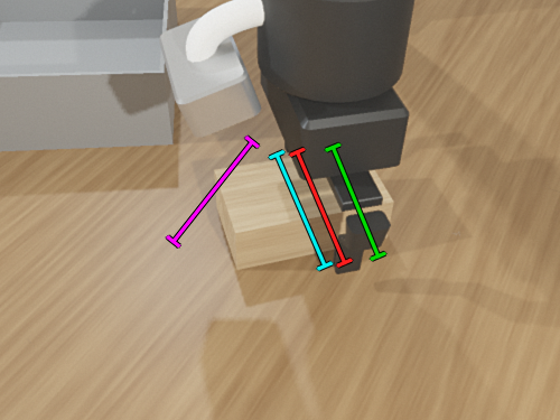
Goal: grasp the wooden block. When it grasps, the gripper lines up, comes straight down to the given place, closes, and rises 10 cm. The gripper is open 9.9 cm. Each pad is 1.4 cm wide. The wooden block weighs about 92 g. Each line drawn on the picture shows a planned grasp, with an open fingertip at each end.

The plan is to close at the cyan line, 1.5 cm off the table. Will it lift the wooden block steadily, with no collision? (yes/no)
yes
